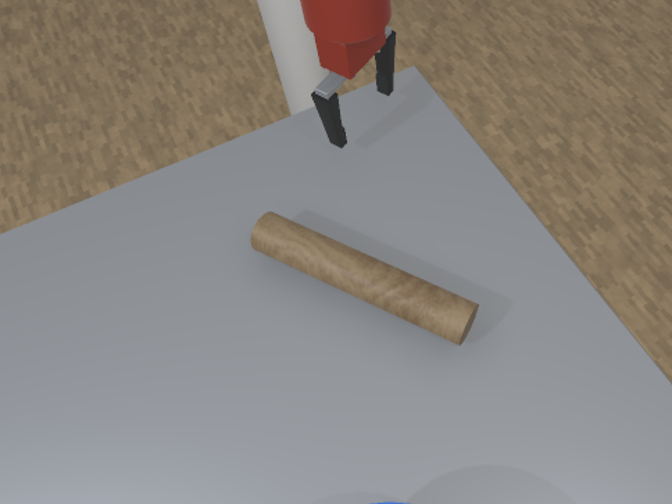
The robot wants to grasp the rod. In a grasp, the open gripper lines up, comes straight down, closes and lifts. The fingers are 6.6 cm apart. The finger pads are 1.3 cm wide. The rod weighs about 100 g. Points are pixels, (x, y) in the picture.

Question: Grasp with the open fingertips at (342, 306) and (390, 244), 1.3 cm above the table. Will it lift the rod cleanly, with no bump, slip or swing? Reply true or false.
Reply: true
